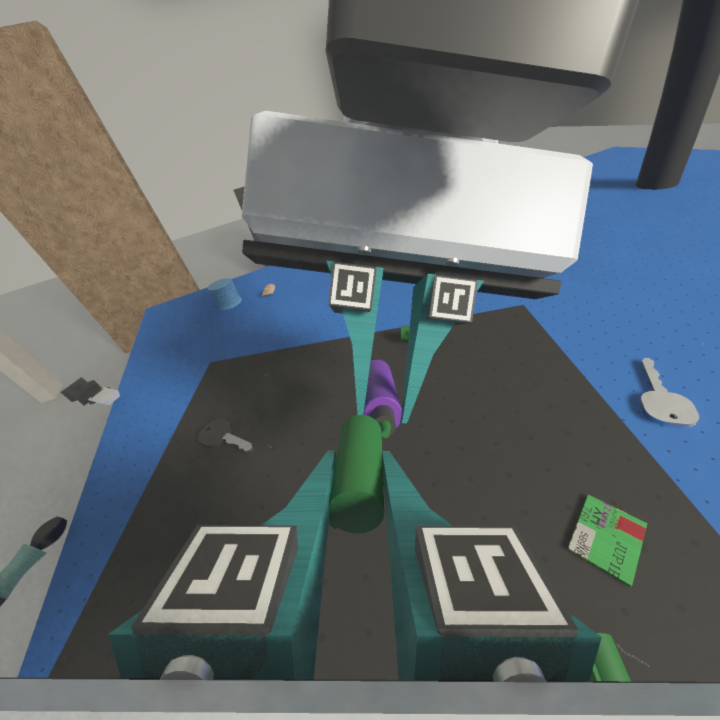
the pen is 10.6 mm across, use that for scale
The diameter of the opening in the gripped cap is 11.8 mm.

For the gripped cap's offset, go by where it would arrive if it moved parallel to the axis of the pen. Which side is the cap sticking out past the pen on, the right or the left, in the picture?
left
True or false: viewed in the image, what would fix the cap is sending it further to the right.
True
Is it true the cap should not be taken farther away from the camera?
No
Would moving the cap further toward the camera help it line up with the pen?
No
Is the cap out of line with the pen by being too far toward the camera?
Yes
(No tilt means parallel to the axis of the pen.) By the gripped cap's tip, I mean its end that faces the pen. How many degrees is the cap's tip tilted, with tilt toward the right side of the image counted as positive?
3°
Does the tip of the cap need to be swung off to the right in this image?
No.
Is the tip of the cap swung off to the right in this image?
Yes.
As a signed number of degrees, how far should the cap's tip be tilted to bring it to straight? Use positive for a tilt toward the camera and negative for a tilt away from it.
-6°
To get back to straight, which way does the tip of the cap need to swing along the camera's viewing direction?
Away from the camera
